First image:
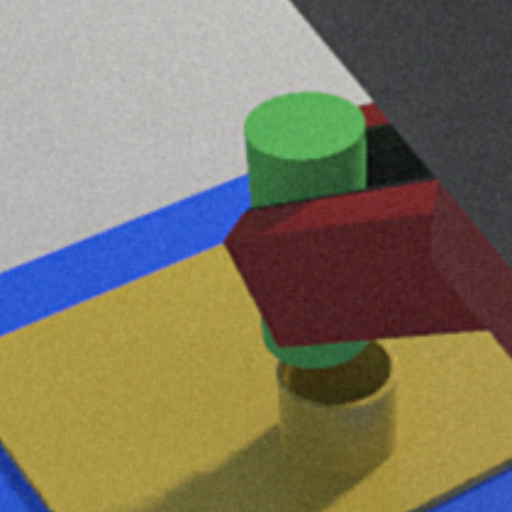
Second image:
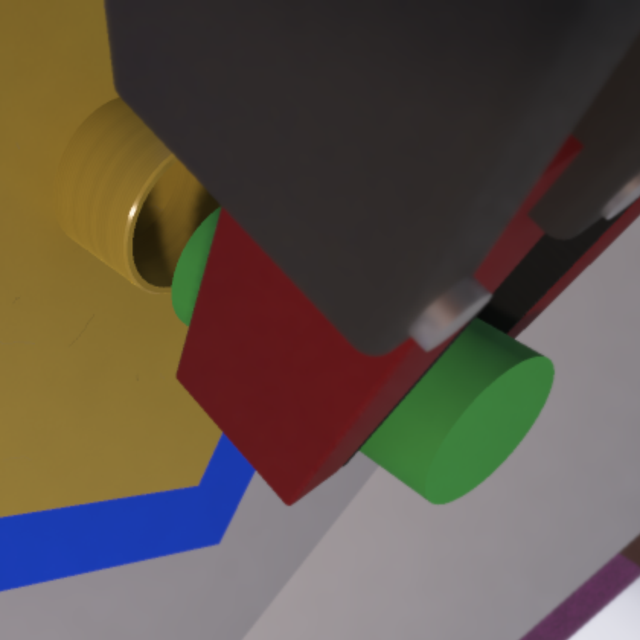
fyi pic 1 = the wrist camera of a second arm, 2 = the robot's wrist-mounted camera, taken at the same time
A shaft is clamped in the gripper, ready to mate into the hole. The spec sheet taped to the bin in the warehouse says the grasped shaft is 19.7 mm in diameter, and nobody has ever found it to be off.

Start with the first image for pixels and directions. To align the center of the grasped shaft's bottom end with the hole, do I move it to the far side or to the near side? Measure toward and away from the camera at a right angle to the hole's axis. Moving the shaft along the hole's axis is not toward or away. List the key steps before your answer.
The first image: tip at [316, 332], hole at [336, 367]
The second image: tip at [226, 264], hole at [189, 220]
Let g be the gap along the axis, d the offset away from the first image's camera, and s the offset to the right in the first image
s ≈ -3.5 mm
In the first image it looks 6.5 mm out along the axis: 0.74 g + 0.67 d + 0.01 s = 6.5
In the second image it looks 2.3 mm across the axis (down is positive): 0.97 d - 0.24 s = 2.3
Solving: g = 7.5 mm, d = 1.5 mm
Answer: near side
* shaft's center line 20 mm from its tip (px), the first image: [311, 244]
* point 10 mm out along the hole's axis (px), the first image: [334, 325]
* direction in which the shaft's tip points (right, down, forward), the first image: [0.04, 0.71, 0.70]
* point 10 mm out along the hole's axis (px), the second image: [237, 250]
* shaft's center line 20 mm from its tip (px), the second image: [331, 331]
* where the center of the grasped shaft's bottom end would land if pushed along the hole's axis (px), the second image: [192, 242]
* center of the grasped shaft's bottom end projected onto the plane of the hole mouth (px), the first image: [317, 362]
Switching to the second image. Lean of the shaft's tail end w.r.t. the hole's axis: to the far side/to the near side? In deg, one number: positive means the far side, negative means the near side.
0
